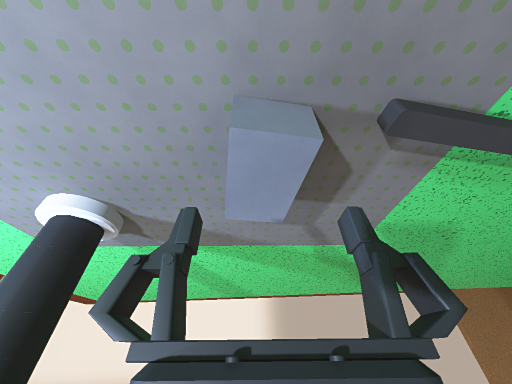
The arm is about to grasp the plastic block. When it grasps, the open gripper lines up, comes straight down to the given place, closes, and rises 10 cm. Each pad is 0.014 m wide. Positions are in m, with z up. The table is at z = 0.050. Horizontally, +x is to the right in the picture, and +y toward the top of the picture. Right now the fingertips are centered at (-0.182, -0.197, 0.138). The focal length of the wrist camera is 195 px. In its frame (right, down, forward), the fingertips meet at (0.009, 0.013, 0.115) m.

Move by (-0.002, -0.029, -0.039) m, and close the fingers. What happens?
The fingers miss it, and close on air.

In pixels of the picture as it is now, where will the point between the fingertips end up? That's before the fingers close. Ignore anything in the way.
(264, 194)
